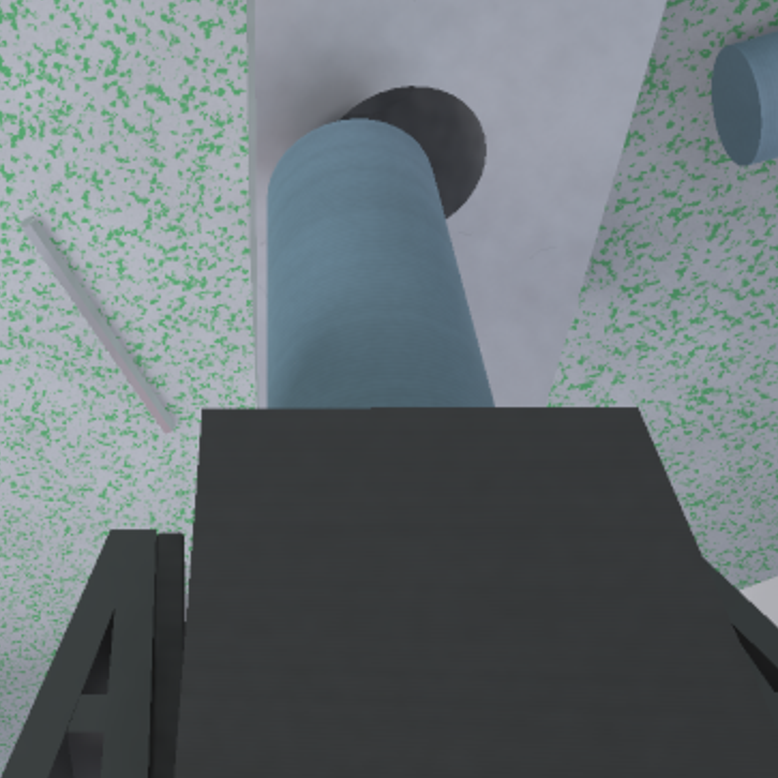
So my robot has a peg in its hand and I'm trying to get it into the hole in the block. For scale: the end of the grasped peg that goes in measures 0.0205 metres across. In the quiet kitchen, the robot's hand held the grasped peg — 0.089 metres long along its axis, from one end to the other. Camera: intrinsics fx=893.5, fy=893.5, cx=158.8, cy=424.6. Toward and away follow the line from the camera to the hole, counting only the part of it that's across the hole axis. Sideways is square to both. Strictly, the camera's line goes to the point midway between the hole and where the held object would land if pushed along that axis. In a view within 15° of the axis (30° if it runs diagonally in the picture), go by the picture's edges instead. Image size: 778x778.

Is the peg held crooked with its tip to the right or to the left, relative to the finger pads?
Right
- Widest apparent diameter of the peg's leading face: 169 px
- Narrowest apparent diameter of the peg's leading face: 143 px
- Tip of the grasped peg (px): x=349, y=196
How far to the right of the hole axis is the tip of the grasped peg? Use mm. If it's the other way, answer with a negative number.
-7
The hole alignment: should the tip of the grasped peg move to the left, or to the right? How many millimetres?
7 mm right
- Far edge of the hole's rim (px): x=415, y=234
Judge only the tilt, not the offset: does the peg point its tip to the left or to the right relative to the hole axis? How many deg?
2° right
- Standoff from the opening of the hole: 8 mm
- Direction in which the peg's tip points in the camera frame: [0.09, -0.70, 0.71]
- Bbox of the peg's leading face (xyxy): [267, 119, 434, 265]
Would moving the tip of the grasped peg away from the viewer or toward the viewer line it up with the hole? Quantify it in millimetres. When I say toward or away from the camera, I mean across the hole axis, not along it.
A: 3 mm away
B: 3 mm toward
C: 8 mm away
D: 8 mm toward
A
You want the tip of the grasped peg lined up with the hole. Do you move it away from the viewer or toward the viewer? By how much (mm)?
3 mm away
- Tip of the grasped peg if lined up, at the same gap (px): x=409, y=198
